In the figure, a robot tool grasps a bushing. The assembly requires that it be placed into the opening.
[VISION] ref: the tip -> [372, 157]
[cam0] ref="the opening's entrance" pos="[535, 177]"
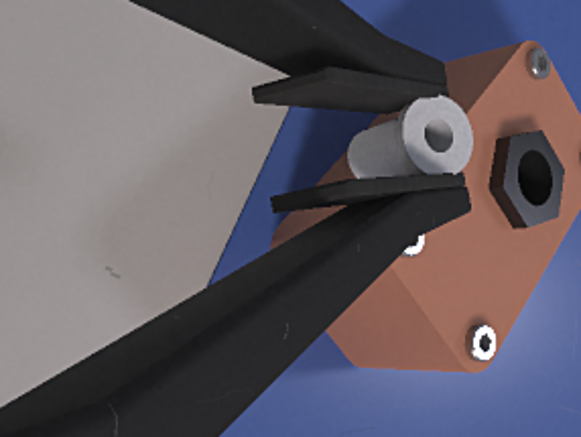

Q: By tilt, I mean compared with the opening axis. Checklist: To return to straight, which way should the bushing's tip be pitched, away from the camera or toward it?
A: The tip should be pitched 10.8° toward the camera.

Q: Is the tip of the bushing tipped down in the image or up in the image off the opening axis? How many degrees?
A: 4.0 degrees down

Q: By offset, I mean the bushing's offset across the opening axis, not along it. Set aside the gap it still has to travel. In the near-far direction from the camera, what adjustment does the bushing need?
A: Move it farther from the camera.

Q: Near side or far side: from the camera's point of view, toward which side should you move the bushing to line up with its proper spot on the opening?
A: Far side
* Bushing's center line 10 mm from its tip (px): [406, 146]
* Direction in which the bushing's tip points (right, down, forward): [-0.62, 0.19, 0.76]
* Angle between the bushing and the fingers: 59.5 degrees
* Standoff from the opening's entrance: 2 mm
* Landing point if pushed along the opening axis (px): [363, 159]
